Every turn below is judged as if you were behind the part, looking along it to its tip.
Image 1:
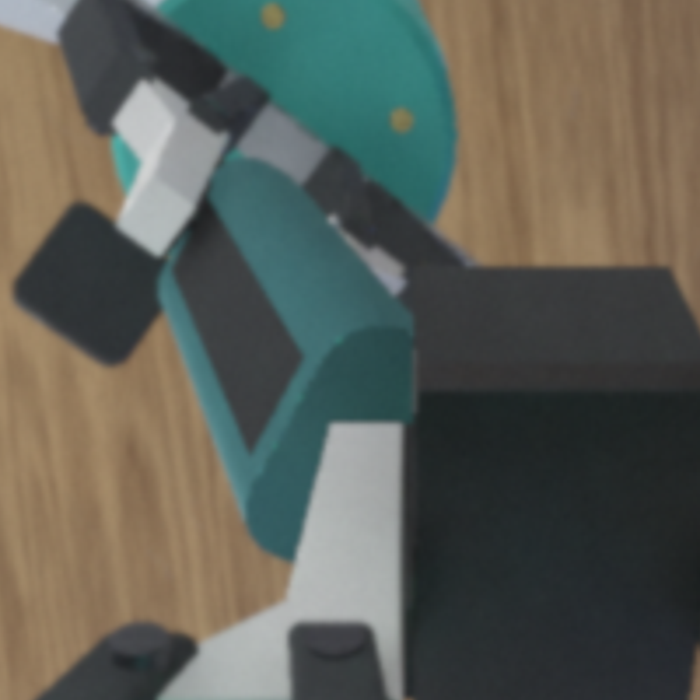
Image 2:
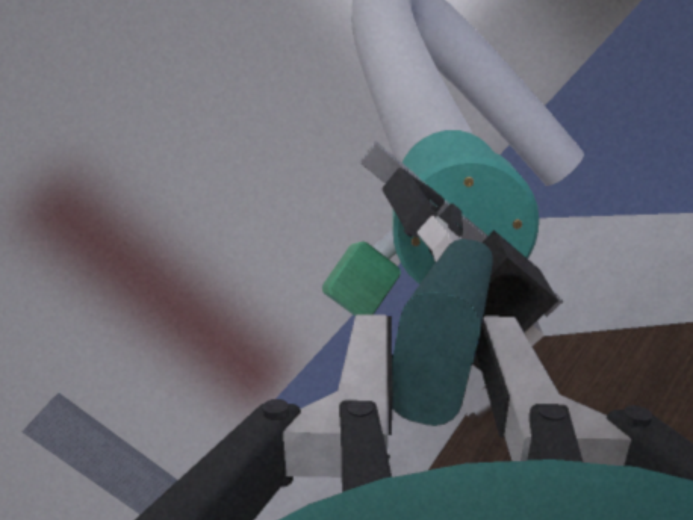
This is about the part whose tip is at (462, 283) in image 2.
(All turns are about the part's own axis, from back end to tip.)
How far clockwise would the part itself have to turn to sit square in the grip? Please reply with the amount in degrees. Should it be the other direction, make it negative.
-9
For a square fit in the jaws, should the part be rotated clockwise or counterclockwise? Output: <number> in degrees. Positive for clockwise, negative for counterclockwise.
-9
